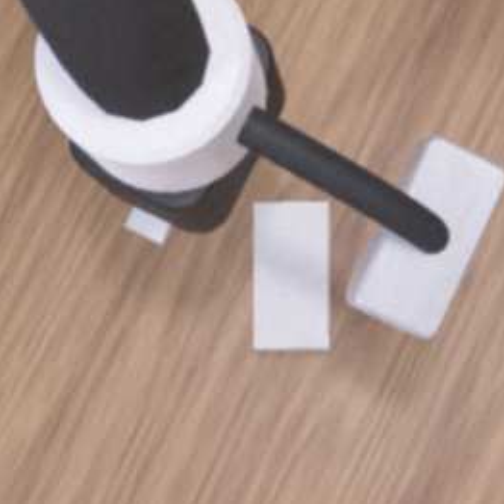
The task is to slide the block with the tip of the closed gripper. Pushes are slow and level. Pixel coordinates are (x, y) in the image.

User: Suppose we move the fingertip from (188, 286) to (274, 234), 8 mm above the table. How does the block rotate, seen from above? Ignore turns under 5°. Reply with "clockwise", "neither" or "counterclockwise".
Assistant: clockwise
